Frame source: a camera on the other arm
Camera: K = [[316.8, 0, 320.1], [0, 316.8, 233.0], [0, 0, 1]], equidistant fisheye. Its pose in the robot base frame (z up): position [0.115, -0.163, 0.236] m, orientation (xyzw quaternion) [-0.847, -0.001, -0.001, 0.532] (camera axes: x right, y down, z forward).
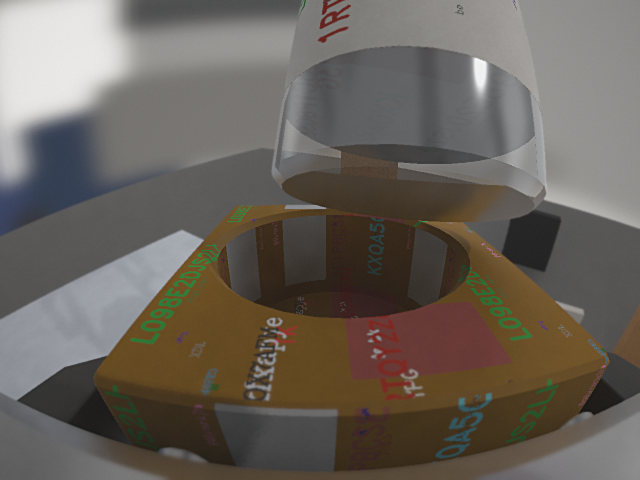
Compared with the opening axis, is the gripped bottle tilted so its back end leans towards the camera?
No
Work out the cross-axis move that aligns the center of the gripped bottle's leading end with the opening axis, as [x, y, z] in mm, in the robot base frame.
[-11.9, 7.6, -0.8]
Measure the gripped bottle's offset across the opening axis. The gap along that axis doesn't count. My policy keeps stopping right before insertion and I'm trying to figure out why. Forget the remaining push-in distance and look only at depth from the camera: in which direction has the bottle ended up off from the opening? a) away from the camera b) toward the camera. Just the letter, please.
b
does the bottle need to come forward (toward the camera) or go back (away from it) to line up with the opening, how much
back, 6 mm
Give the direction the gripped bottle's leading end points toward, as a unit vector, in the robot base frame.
[-0.11, -0.48, -0.87]
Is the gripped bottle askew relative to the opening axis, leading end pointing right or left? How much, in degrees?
Left, 2.3 deg
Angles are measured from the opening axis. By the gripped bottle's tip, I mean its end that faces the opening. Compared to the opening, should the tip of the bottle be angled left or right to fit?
Right.
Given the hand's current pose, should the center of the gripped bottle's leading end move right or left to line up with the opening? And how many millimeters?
Left, 13 mm
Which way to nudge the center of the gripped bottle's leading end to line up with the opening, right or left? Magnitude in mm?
Left, 13 mm
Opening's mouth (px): (339, 243)
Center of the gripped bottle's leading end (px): (407, 203)
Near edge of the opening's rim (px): (318, 310)
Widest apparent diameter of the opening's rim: 246 px
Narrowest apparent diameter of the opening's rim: 101 px
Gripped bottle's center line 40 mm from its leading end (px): (411, 32)
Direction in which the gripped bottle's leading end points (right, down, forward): [-0.11, 0.99, -0.06]
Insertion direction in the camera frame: [0.00, 0.94, 0.34]
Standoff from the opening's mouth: 11 mm
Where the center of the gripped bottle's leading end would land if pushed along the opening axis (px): (402, 257)
